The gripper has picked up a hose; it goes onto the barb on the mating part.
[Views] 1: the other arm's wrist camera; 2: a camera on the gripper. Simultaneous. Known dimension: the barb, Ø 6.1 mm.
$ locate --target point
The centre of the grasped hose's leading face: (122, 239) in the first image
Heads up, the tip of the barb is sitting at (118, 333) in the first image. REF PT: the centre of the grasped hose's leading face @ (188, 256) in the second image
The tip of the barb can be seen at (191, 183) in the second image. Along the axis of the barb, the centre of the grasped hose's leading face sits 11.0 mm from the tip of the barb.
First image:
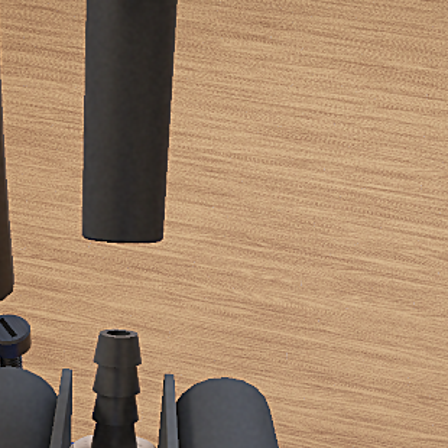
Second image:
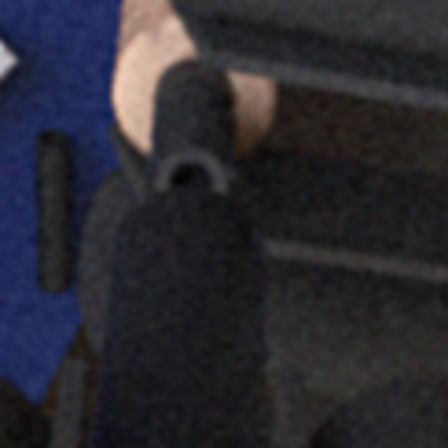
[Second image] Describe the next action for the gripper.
It's lined up and straight, so push it straight on.
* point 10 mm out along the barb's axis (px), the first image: (122, 248)
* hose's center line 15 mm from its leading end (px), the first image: (128, 94)
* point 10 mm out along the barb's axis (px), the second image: (189, 249)
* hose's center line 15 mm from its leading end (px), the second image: (183, 373)
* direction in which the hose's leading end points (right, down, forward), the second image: [0.01, -0.61, 0.79]
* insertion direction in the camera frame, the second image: [0.01, -0.61, 0.79]
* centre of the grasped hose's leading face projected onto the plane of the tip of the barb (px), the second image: (191, 183)
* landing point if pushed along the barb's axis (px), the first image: (118, 333)
